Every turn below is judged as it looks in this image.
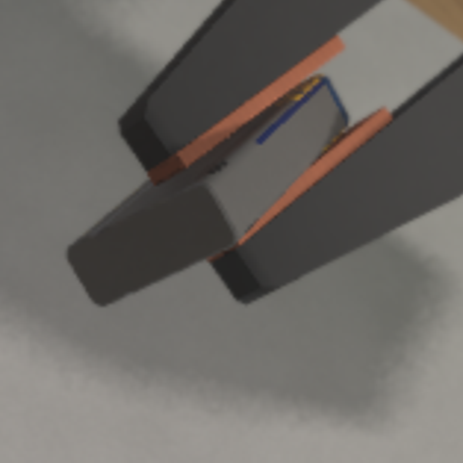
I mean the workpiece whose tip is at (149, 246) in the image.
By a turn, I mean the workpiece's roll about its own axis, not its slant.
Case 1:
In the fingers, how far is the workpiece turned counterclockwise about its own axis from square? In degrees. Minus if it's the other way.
-6.5
